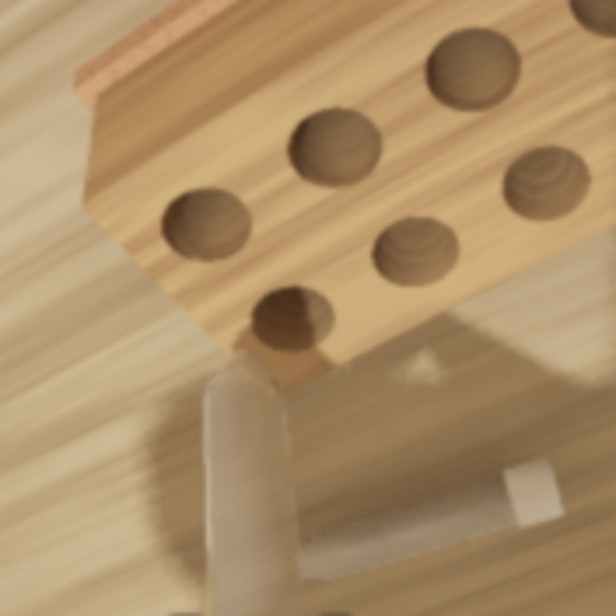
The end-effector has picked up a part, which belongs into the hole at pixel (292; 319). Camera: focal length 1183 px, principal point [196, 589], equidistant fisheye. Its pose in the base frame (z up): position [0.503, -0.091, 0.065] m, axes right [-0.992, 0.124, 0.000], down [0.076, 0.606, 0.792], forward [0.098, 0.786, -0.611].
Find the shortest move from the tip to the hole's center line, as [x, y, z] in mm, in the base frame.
[-8.3, 1.0, 0.0]
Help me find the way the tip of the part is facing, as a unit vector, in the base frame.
[0.02, 0.07, -1.00]
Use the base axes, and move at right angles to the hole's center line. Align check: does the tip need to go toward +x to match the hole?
No
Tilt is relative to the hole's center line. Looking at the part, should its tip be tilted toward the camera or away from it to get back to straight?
toward
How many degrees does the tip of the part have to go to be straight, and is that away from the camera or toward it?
4°, toward the camera
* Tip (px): [241, 357]
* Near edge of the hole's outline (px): [291, 285]
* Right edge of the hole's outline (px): [335, 317]
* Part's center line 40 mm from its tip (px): [252, 546]
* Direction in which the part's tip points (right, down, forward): [-0.01, -0.75, 0.67]
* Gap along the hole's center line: 9.4 mm
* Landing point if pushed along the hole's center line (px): [240, 319]
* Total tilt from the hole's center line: 4°
